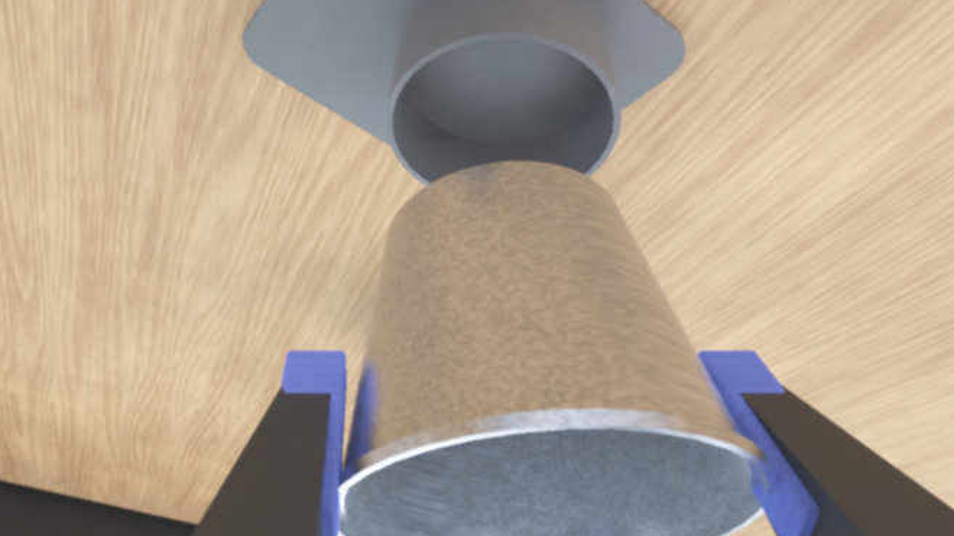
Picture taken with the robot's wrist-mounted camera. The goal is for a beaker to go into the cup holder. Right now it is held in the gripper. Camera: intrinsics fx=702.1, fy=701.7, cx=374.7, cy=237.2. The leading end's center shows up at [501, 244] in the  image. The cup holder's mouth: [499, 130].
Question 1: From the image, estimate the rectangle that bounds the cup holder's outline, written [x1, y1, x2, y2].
[392, 39, 613, 201]
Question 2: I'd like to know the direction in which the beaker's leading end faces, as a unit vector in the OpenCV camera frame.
[0.00, -0.77, 0.64]
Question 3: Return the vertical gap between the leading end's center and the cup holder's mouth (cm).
3.1
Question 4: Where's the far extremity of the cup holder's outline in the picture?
[498, 201]
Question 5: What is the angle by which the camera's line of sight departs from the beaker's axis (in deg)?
52
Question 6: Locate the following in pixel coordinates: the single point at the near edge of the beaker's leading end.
[502, 161]
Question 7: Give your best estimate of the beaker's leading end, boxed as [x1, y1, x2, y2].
[385, 161, 621, 309]
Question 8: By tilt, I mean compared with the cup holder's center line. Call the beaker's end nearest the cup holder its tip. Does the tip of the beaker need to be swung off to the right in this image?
Yes.
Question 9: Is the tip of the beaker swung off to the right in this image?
No.
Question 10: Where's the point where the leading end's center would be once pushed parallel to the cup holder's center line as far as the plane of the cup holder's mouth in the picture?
[503, 132]
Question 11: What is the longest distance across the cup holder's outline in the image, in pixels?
222
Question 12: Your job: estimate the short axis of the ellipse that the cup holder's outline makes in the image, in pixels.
162
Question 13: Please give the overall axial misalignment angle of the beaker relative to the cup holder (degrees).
7
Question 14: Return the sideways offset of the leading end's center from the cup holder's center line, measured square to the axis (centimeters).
0.1
